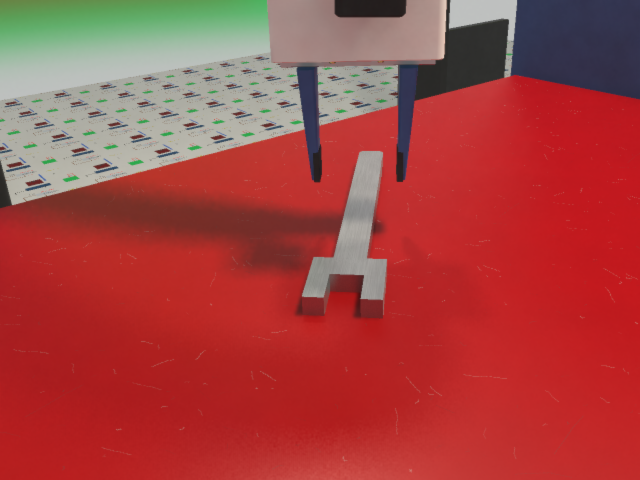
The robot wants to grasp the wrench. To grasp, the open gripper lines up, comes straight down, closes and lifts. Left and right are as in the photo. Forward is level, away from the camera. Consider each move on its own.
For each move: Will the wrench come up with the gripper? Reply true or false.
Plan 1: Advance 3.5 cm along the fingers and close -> true
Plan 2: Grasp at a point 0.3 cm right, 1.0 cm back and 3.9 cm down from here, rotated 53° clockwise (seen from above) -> false
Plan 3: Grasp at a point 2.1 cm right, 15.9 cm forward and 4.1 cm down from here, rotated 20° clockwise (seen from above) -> false
